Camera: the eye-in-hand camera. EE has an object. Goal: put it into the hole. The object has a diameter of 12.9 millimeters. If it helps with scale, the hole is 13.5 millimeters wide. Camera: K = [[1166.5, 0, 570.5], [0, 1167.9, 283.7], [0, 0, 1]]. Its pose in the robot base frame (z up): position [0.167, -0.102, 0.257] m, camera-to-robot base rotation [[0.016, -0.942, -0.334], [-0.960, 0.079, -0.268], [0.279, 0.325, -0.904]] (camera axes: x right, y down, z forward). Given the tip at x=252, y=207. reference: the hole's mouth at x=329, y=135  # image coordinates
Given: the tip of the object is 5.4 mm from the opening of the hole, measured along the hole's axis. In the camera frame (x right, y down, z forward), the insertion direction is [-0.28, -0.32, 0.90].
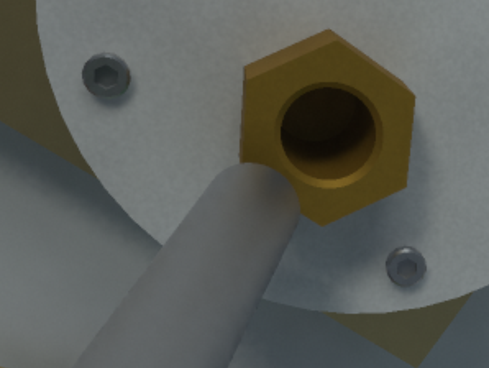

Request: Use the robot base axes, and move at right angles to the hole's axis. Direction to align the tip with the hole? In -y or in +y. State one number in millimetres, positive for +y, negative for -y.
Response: -11.3
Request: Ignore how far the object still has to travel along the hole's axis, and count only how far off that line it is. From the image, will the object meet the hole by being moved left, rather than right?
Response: No
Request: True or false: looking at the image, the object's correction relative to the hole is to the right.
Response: True
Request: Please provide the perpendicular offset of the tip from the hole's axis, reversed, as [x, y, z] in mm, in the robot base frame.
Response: [8.4, -11.3, 0.0]
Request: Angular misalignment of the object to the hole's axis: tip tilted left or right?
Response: Right
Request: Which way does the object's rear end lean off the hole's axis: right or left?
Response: Left
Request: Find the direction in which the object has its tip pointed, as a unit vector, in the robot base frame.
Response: [0.07, -0.24, -0.97]
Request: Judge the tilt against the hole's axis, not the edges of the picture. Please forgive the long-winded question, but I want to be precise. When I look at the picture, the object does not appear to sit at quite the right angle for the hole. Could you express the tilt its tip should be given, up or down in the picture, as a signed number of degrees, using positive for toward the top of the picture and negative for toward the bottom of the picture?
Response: -4°
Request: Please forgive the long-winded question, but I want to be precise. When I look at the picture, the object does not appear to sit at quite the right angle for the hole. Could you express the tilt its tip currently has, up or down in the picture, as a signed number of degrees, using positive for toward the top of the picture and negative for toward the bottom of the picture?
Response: +4°
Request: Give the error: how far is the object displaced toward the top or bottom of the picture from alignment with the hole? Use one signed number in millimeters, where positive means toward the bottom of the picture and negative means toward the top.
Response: +8.2 mm
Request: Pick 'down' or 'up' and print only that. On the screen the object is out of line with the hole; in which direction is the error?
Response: down
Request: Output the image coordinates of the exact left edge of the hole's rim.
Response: x=281, y=138
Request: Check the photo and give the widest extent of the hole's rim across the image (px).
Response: 96
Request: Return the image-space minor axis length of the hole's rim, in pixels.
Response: 92
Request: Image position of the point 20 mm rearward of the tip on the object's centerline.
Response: x=218, y=263
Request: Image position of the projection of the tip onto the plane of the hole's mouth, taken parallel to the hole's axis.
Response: x=251, y=197
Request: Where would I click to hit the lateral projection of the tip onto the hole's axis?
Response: x=333, y=143
